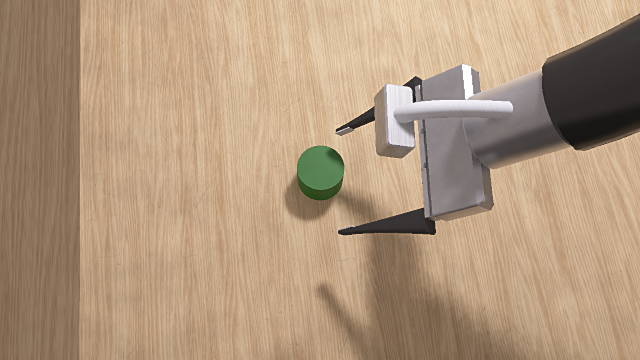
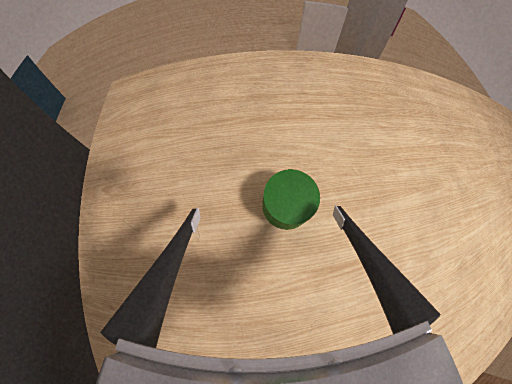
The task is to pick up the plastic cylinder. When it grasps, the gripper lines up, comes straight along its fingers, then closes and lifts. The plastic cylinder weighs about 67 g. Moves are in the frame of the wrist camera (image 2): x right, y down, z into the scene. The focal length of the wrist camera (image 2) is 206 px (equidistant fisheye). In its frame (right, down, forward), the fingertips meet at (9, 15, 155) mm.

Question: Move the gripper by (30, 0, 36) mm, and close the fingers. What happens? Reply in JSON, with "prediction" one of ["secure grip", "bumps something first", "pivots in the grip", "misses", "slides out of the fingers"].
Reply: {"prediction": "secure grip"}
